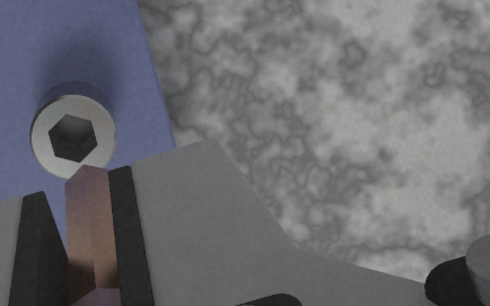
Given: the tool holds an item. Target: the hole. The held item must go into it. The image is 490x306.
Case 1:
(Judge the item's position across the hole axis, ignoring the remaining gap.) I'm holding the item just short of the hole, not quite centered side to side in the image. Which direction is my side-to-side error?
Rightward.
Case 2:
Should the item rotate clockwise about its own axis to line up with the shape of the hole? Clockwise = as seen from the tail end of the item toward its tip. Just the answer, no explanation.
yes
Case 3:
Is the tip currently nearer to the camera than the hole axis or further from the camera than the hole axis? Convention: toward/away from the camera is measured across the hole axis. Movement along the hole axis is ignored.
further
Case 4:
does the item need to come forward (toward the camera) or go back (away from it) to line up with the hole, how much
forward, 1 mm
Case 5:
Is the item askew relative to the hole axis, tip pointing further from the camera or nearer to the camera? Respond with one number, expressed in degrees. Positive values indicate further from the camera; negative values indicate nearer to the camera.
-2
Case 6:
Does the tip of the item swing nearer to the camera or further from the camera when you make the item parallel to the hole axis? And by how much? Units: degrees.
2° further
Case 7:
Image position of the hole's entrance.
[72, 138]
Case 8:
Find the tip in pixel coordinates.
[91, 187]
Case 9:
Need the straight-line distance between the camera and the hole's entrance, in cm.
11.0 cm
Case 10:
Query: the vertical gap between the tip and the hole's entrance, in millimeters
16
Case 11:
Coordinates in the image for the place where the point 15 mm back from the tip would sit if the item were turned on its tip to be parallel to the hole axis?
[90, 241]
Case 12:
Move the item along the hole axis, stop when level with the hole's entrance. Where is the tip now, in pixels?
[92, 146]
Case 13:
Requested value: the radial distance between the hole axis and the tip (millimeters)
3
